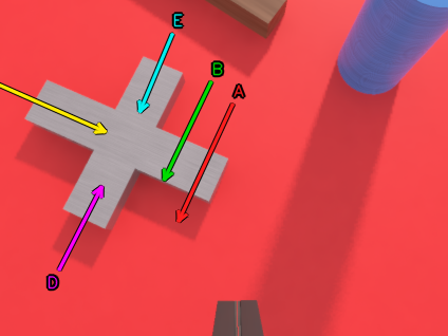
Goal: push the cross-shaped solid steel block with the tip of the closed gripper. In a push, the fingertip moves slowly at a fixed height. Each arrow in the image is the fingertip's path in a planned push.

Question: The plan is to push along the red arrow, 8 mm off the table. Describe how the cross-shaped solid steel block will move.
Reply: It slides, and turns clockwise by about 40° (seen from above).
